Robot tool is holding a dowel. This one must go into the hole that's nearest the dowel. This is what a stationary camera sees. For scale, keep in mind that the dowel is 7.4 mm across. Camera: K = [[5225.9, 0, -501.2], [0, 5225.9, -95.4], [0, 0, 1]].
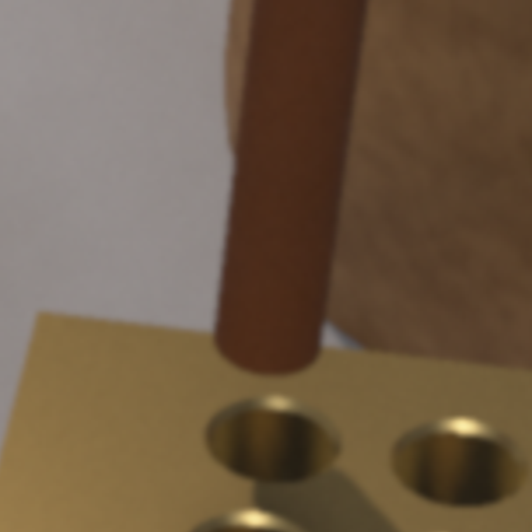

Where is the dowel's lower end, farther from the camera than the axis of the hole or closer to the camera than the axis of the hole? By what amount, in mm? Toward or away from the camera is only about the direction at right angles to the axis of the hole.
0 mm

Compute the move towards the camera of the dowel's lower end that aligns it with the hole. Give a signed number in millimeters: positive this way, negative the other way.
0

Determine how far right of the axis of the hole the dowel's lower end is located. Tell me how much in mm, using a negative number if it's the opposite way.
-1

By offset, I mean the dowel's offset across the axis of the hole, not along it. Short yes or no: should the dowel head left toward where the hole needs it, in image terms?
No

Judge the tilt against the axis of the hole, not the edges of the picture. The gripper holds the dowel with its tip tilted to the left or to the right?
The tip is tilted to the left.
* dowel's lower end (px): [267, 341]
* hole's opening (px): [273, 440]
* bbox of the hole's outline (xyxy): [212, 402, 334, 478]
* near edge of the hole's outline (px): [270, 478]
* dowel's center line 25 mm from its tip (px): [304, 47]
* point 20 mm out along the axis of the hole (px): [286, 208]
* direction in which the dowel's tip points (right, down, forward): [-0.01, 0.82, 0.57]
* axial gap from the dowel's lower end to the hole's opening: 9 mm
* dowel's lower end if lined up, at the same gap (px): [278, 340]
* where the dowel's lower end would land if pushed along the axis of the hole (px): [261, 441]
